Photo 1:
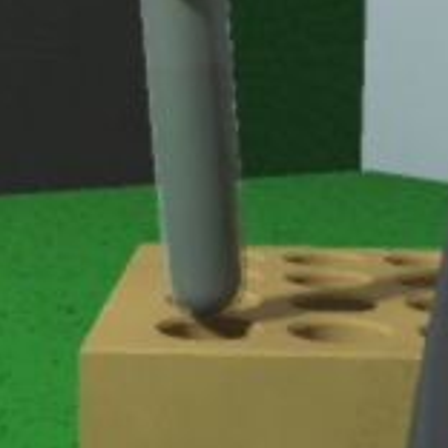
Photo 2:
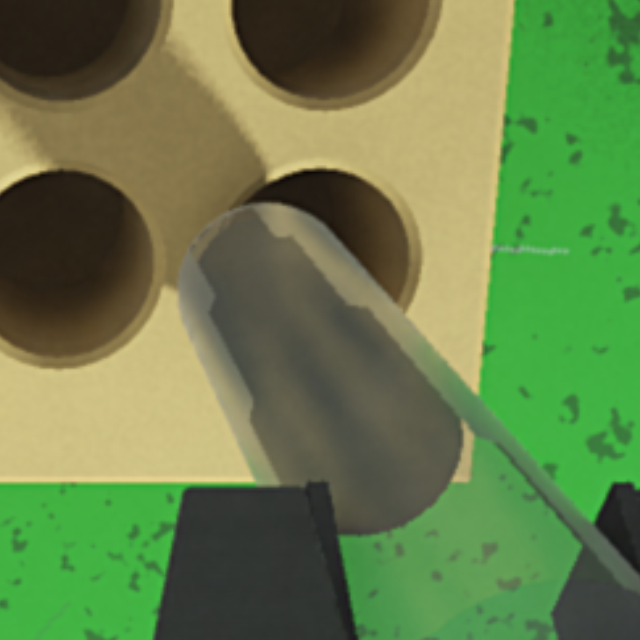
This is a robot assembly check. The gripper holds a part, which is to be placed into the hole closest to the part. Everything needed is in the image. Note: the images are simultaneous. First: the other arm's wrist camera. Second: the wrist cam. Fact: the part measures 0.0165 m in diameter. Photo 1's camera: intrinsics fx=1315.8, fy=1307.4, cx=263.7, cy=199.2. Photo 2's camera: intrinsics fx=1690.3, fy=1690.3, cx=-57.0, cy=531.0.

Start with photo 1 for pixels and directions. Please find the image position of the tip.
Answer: [209, 318]
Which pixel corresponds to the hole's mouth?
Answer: [209, 327]
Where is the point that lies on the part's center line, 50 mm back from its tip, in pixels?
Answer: [189, 69]
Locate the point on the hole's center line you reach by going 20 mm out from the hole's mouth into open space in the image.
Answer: [210, 226]
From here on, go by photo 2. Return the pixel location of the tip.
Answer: [249, 269]
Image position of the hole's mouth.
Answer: [316, 265]
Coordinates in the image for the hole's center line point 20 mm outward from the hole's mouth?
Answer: [358, 302]
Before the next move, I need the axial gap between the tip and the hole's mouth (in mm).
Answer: 0.3 mm
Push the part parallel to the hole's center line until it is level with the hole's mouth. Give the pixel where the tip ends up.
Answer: [249, 268]
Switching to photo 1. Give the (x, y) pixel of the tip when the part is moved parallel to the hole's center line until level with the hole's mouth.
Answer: [209, 319]
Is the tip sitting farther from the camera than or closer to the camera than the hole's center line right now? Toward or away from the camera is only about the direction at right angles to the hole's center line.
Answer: farther
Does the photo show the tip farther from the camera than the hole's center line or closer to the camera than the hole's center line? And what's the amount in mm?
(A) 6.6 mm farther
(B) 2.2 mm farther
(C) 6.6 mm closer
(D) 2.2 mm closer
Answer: A
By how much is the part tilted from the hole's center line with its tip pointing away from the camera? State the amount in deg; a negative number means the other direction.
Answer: 1
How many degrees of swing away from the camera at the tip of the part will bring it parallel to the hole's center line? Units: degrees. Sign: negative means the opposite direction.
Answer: -1
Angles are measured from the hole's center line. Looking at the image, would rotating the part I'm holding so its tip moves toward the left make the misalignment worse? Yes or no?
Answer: No
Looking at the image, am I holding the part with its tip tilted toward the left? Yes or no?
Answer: No
